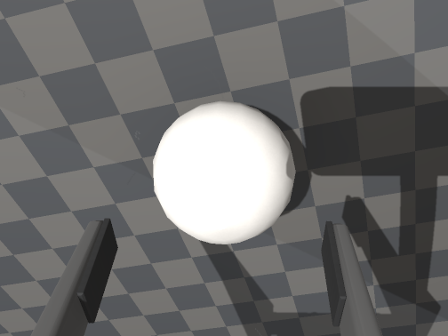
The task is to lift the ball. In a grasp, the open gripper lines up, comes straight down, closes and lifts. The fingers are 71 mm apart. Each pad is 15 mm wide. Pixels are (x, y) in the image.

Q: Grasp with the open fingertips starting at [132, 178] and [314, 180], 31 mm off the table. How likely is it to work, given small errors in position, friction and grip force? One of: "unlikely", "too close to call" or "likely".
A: likely
